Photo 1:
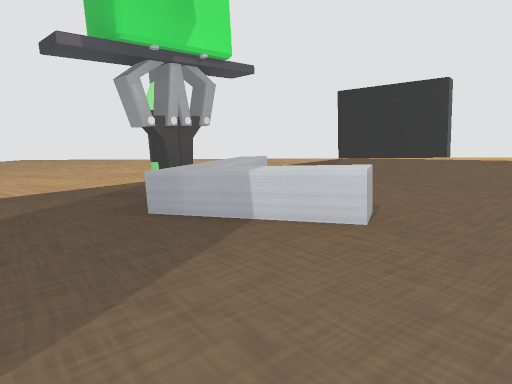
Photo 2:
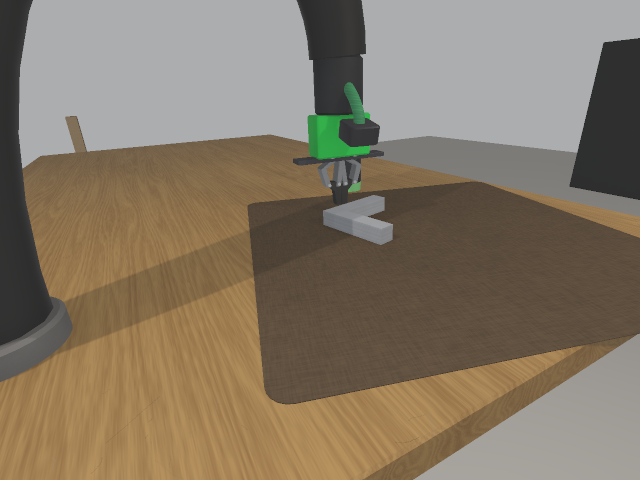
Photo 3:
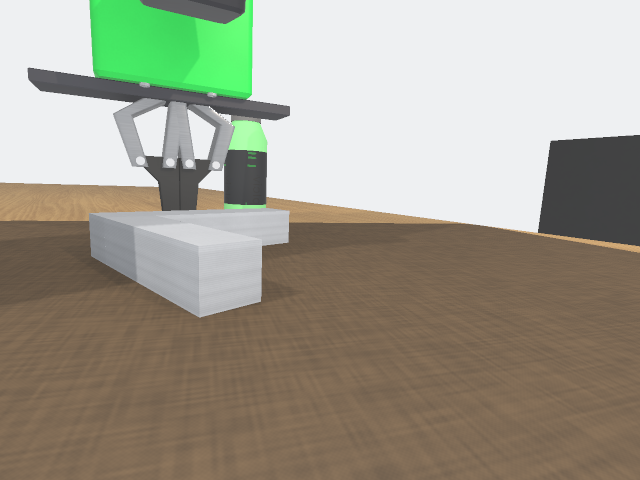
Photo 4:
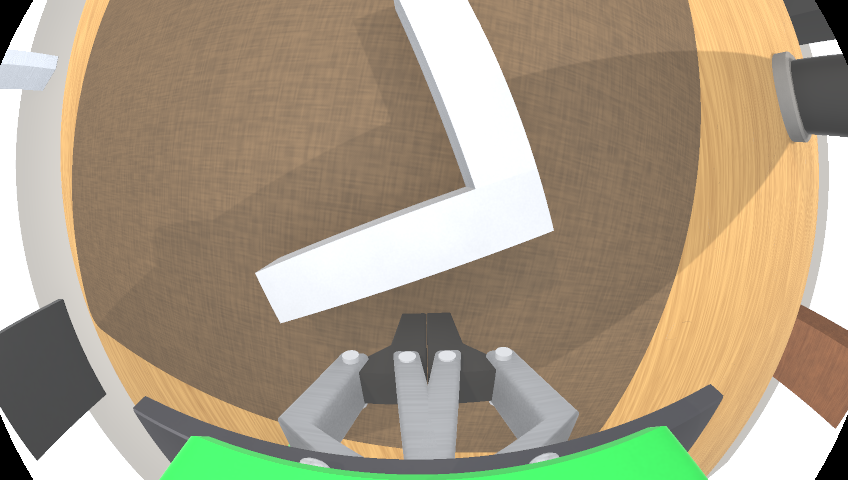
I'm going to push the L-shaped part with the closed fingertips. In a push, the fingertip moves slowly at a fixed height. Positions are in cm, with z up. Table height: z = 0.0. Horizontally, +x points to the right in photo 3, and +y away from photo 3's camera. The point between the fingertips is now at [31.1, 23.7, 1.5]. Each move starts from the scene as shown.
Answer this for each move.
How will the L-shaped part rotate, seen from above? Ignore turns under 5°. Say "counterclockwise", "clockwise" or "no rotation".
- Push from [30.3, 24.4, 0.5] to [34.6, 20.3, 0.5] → clockwise
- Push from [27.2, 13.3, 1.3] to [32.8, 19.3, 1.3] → clockwise
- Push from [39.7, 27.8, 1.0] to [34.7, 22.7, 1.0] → counterclockwise
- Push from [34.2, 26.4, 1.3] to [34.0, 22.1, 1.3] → clockwise
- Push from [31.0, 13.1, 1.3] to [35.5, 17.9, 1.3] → counterclockwise
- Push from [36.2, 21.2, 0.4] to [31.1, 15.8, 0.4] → no rotation
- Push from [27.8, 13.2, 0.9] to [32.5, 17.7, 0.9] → no rotation
